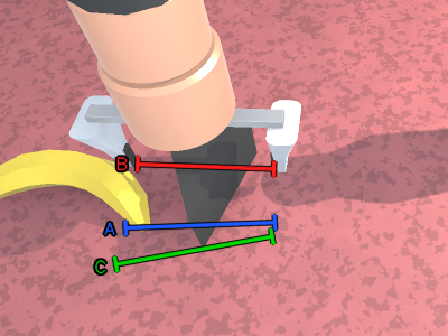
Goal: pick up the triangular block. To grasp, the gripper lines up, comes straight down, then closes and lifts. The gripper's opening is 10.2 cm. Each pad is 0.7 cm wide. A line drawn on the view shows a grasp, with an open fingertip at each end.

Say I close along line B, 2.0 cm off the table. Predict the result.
It's held firmly, and lifts cleanly.
